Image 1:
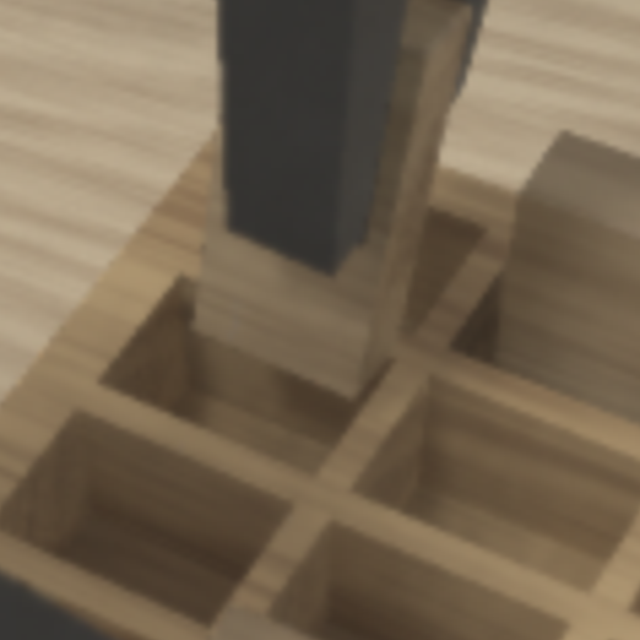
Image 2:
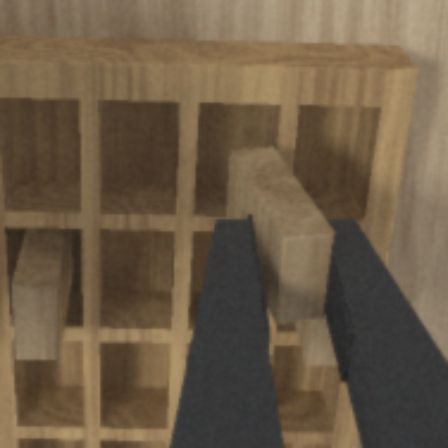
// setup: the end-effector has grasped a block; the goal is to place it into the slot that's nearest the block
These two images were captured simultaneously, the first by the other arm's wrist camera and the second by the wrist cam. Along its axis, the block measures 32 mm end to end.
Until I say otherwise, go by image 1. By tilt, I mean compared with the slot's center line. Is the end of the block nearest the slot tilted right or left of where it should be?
left
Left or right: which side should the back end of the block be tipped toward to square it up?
Left
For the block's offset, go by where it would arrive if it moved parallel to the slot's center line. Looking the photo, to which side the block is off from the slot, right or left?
Right
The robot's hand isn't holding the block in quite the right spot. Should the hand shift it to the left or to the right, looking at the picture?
It should shift it to the left.
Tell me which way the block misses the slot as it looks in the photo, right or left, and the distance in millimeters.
Right, 4.3 millimeters
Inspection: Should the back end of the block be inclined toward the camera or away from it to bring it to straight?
The back end should be inclined 8.3° toward the camera.
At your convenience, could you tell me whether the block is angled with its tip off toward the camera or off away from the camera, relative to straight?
Toward
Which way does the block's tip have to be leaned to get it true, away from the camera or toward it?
Away
